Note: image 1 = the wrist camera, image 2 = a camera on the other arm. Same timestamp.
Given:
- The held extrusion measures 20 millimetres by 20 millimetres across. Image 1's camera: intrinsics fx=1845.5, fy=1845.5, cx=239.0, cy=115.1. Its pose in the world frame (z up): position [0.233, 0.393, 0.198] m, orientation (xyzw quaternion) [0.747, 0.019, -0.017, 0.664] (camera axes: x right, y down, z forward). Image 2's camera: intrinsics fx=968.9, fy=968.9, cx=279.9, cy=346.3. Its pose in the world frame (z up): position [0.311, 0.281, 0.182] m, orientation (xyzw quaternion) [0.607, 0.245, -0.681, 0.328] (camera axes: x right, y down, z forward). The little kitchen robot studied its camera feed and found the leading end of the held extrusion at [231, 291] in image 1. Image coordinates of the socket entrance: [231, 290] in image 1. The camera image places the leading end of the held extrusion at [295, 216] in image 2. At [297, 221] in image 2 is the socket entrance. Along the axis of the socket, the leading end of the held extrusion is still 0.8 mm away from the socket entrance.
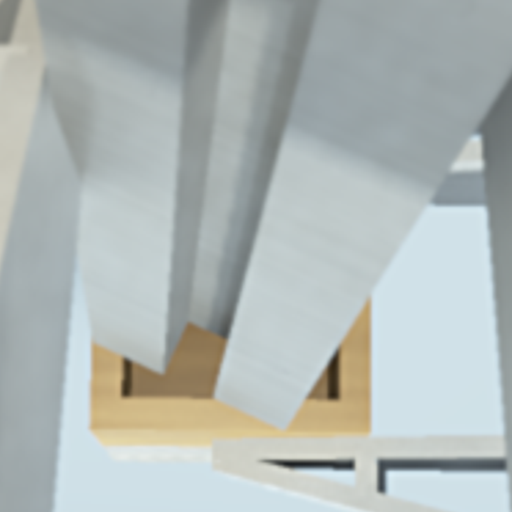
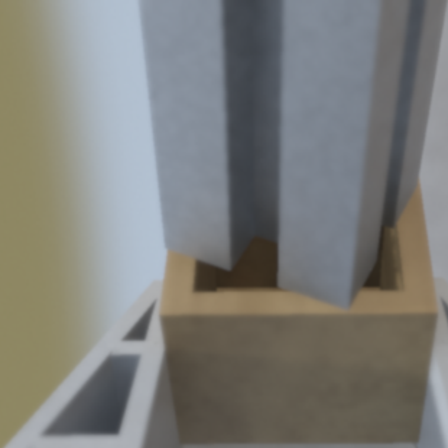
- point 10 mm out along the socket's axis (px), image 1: [232, 273]
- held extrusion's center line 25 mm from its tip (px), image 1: [245, 235]
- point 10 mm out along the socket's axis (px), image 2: [297, 143]
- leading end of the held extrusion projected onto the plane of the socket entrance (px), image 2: [295, 221]
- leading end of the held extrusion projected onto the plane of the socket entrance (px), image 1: [231, 292]
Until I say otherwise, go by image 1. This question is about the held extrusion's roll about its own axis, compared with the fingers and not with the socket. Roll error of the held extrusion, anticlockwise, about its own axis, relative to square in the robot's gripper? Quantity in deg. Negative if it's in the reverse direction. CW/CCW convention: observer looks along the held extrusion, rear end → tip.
-24
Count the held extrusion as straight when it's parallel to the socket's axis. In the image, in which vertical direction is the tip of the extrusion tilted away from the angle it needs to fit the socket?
Down
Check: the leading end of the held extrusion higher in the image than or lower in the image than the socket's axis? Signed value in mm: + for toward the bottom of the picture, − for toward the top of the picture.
+0.3
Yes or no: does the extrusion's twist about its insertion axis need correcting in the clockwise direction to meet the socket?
No
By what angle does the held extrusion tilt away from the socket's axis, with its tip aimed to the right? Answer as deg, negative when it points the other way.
-2
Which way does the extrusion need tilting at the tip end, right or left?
Right
